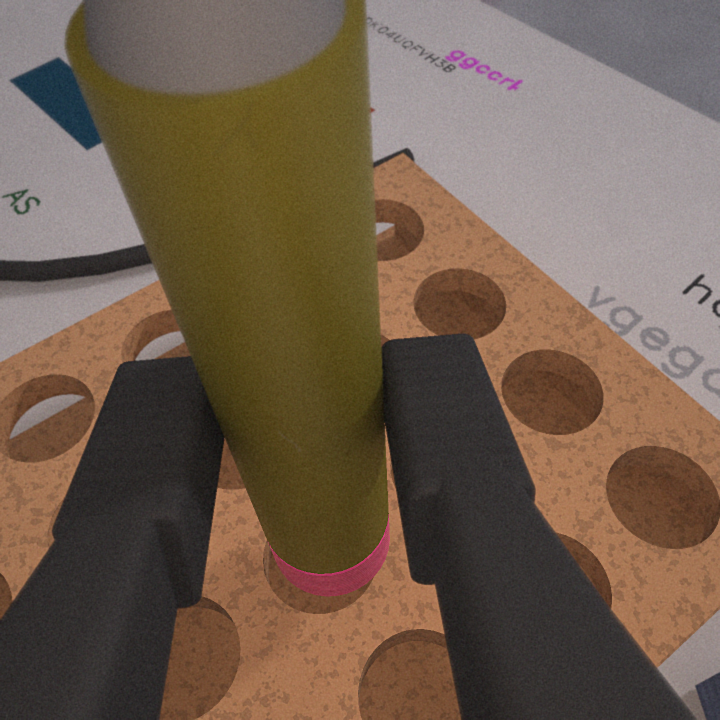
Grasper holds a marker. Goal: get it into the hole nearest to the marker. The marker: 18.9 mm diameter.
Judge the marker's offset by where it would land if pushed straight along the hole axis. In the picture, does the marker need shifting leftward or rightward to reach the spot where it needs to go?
It needs shifting leftward.

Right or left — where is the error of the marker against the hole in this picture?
Right

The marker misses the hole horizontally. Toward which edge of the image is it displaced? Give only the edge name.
right
